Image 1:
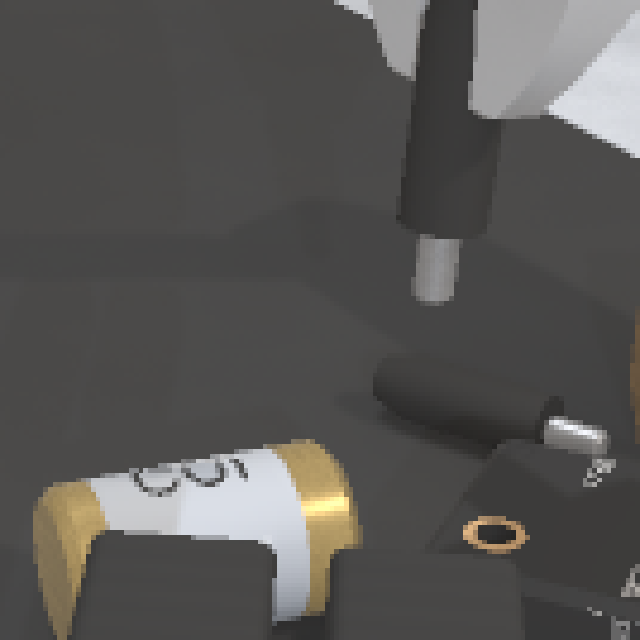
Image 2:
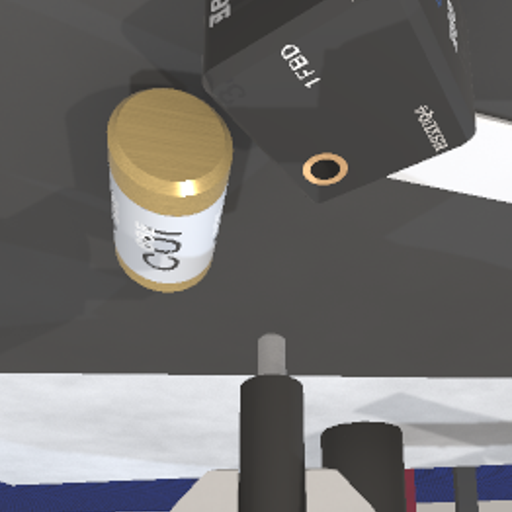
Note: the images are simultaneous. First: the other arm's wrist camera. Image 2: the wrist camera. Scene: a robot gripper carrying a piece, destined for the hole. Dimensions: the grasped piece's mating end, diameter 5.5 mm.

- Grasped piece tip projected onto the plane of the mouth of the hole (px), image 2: [271, 188]
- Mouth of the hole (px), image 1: [495, 534]
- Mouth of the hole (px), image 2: [325, 169]
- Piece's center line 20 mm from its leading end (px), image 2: [271, 431]
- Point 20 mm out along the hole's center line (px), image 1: [506, 411]
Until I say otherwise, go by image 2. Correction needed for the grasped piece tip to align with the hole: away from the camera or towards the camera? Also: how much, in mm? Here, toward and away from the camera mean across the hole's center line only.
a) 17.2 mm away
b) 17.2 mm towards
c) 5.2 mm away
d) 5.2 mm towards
d
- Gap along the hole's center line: 34.1 mm
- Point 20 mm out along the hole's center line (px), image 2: [327, 258]
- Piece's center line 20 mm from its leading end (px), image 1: [451, 157]
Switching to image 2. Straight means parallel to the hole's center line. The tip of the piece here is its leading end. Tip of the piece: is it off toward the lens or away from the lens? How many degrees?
Away from the lens, 5.1°
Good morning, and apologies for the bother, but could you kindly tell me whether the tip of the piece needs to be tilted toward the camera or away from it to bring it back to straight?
Toward
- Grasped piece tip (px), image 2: [271, 338]
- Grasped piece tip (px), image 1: [431, 299]
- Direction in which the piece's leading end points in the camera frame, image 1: [-0.07, 0.84, 0.53]
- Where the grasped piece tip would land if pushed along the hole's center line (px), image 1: [417, 511]
